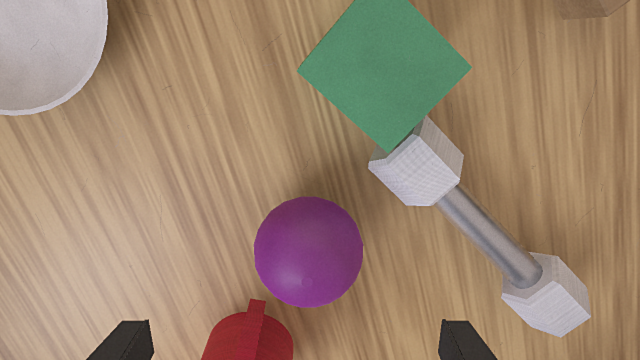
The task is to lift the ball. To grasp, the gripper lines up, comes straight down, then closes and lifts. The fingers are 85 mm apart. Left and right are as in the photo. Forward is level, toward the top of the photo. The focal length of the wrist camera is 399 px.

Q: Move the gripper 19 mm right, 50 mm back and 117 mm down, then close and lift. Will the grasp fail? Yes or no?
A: Yes

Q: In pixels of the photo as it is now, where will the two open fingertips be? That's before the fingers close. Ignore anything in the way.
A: (270, 267) and (408, 267)

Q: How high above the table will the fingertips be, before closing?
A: 57 mm

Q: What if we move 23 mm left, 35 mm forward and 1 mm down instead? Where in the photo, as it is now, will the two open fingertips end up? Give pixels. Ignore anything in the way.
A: (49, 226) and (366, 226)

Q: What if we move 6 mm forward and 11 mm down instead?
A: (162, 294) and (431, 294)

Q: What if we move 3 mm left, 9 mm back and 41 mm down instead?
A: (188, 282) and (400, 282)

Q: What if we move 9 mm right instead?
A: (181, 335) and (468, 335)

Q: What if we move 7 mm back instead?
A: (155, 354) and (437, 354)
